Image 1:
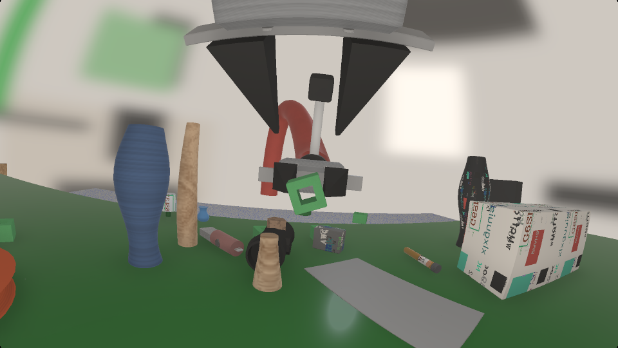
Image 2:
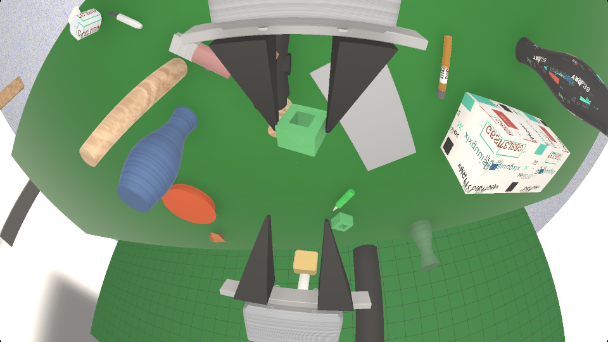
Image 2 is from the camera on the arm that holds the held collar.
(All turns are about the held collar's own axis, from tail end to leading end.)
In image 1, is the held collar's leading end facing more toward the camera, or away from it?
toward
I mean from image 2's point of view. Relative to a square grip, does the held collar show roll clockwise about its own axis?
yes
